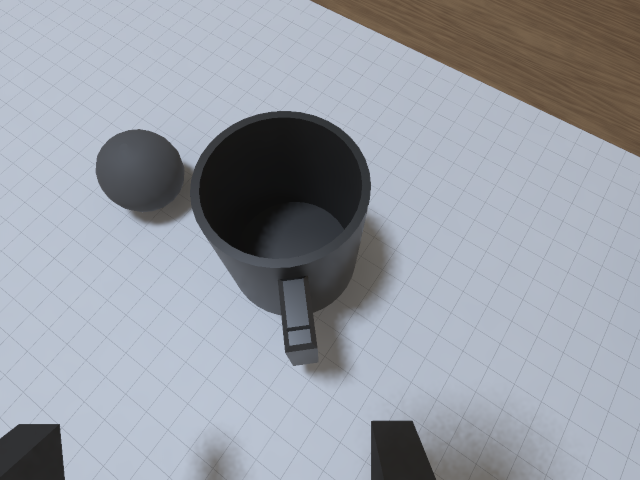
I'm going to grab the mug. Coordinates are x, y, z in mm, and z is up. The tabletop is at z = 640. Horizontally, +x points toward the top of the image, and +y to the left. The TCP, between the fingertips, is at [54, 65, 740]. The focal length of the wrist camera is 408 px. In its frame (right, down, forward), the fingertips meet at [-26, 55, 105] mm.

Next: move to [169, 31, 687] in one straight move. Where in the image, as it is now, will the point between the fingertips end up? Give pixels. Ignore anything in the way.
[337, 179]

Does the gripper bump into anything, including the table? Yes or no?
Yes
